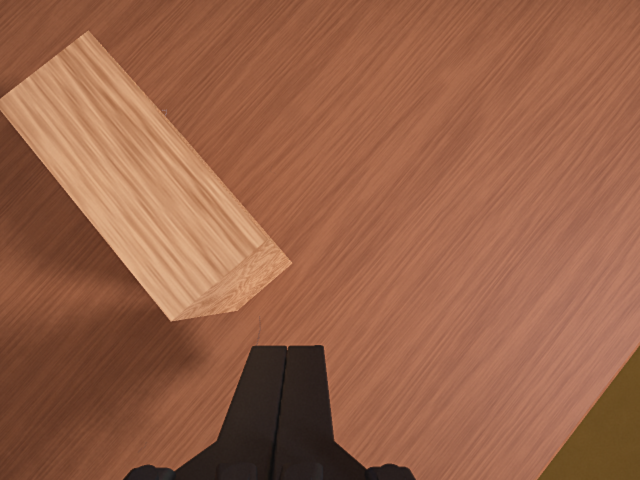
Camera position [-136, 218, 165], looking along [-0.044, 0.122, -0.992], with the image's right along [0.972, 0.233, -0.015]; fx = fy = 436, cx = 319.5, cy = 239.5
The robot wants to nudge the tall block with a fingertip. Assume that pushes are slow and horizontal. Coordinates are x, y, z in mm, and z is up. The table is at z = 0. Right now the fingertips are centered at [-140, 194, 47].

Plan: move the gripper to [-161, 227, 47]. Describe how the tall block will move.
It slides, and turns counterclockwise by about 10° (seen from above).
